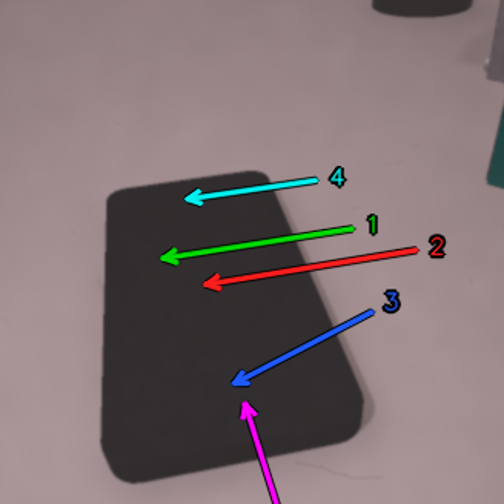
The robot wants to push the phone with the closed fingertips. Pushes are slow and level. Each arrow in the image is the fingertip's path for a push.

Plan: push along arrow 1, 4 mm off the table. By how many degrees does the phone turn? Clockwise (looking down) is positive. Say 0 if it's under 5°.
-37
